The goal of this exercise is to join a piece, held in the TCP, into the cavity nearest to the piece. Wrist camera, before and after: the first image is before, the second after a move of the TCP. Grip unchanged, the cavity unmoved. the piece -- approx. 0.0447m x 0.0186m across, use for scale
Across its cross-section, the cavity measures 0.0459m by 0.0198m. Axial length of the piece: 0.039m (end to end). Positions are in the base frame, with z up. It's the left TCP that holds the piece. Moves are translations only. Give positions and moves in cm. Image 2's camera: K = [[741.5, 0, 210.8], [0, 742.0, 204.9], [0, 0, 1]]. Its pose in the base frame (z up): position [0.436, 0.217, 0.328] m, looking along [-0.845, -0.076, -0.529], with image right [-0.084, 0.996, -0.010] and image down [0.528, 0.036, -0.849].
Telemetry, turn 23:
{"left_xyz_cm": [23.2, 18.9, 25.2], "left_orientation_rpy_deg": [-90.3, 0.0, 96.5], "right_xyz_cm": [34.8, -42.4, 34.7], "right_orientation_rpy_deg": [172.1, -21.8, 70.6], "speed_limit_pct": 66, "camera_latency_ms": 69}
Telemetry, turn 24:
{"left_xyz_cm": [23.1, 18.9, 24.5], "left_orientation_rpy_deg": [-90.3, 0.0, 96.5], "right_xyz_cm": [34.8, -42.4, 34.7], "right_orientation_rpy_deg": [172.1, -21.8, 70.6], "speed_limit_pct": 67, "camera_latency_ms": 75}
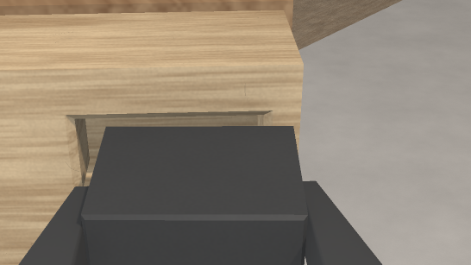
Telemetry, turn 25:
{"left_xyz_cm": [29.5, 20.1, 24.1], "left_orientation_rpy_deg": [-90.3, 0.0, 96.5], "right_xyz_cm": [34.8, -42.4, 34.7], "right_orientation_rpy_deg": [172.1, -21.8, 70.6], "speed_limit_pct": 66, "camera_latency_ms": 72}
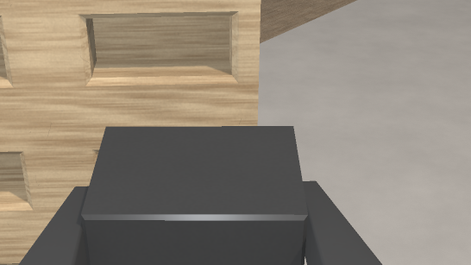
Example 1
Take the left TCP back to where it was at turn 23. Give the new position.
[23.2, 18.9, 25.2]
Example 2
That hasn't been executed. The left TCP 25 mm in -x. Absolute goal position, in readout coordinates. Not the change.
[27.0, 20.1, 24.1]
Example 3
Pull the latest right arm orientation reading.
[172.1, -21.8, 70.6]
